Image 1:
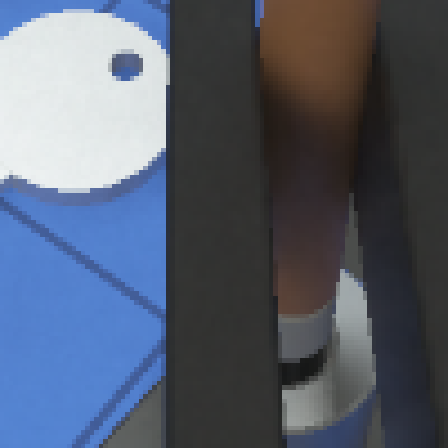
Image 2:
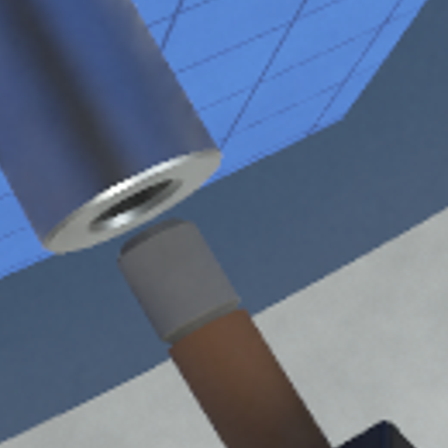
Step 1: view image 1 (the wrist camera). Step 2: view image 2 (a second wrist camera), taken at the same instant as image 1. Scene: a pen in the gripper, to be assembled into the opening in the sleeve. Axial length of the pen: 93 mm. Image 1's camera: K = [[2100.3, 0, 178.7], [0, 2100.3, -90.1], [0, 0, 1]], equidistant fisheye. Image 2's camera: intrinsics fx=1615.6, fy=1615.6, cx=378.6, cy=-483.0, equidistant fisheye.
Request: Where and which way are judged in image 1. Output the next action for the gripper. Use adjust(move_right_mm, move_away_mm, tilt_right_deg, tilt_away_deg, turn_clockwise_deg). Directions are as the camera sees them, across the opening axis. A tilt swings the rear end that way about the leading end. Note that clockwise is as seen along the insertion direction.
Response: adjust(-0.1, 0.0, 0, 0, 0)
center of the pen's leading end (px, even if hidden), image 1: (287, 324)
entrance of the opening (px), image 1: (284, 338)
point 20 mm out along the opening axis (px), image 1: (296, 226)
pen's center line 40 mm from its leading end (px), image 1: (314, 63)
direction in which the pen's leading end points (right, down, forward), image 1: [0.00, 0.59, 0.81]
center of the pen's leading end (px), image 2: (149, 233)
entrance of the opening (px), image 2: (135, 206)
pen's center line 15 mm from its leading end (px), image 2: (242, 389)
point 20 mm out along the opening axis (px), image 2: (259, 413)
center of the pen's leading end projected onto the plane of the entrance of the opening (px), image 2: (134, 206)
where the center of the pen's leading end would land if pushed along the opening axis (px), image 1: (286, 338)
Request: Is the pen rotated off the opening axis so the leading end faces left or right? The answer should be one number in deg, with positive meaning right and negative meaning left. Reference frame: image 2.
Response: 0
